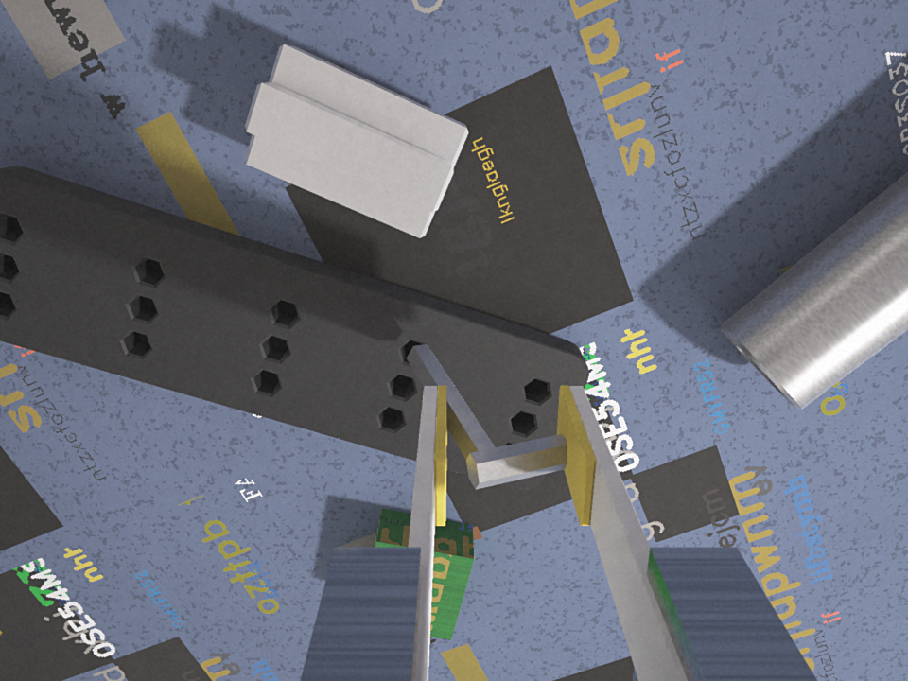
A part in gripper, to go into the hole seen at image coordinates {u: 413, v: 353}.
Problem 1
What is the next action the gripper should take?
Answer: Tilt the part's rear end 20.4 deg left and 4.1 deg towards the camera, pivoting on its leading end. Turn it 18.6 deg clockwise, as seen from its rear end. Move the part 2.0 mm left and 4.4 mm away from the camera. Then push it straight in.
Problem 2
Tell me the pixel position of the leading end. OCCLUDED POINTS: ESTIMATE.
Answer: (419, 355)
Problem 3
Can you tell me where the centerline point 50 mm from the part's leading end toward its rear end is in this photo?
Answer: (478, 449)
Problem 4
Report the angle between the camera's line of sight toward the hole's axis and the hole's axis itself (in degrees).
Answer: 22.9 deg
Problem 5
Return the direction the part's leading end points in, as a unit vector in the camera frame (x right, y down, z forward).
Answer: [-0.34, -0.45, 0.83]
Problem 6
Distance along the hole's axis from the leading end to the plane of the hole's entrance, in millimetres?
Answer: 10.8 mm
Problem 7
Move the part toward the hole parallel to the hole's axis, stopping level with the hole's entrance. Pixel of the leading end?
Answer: (421, 342)
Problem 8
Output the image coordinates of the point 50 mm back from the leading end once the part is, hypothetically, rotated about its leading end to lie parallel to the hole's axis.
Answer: (409, 435)
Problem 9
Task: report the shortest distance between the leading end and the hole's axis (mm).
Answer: 4.8 mm
